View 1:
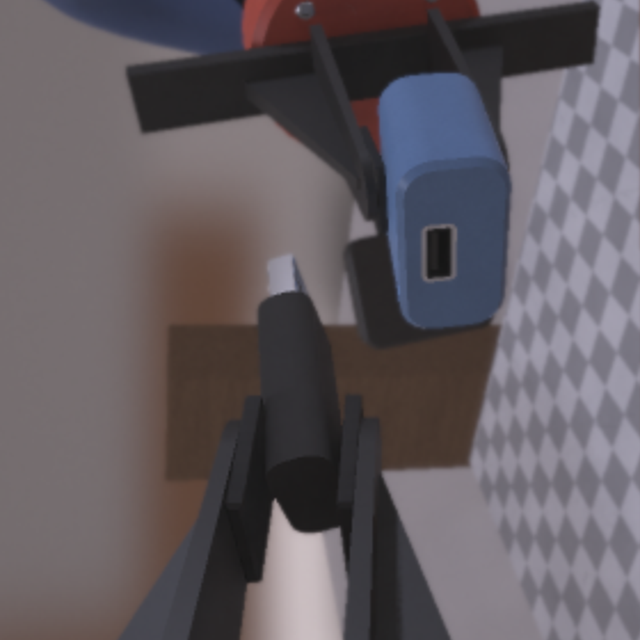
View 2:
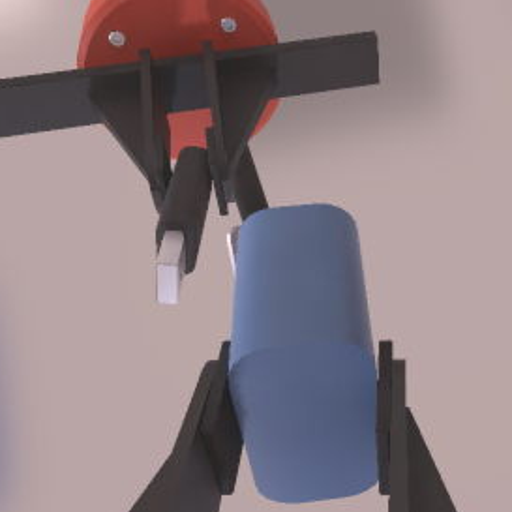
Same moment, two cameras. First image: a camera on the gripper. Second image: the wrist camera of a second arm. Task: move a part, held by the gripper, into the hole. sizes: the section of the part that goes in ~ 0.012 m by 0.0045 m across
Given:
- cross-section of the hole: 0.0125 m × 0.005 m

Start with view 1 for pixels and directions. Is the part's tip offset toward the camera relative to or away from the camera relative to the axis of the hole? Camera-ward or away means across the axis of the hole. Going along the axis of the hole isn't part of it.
Toward

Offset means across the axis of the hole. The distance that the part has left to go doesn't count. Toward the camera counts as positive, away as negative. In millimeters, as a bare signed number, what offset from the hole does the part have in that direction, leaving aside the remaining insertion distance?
11.4

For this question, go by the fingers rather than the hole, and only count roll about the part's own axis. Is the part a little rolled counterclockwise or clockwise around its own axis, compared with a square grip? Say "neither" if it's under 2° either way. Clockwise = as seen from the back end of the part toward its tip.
Counterclockwise

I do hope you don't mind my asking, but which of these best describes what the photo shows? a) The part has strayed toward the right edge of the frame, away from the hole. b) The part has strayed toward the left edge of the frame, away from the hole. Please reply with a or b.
b

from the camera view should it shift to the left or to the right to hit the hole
to the right

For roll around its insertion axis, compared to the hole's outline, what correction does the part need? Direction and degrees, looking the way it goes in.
Clockwise 11.4°

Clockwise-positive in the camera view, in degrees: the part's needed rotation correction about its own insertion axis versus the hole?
11.4°

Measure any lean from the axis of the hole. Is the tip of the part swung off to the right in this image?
No.

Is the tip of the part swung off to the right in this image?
No.

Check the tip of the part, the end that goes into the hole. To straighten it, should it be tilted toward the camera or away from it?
Toward the camera

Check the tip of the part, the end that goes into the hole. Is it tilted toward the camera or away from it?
Away from it
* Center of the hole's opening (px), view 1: (439, 253)
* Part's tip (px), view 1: (290, 282)
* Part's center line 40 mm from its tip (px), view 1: (308, 465)
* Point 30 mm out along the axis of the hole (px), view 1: (465, 364)
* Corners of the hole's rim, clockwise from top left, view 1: (426, 229), (451, 227), (451, 276), (426, 278)
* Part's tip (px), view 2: (166, 284)
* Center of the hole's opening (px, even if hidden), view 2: (290, 288)
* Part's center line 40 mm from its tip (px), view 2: (192, 182)
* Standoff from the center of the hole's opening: 15.6 mm
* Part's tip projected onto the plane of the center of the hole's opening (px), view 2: (157, 337)
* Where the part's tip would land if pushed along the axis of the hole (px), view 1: (288, 227)

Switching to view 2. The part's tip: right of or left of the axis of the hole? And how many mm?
Left, 25.4 mm

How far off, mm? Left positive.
25.4 mm

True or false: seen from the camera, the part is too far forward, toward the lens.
False
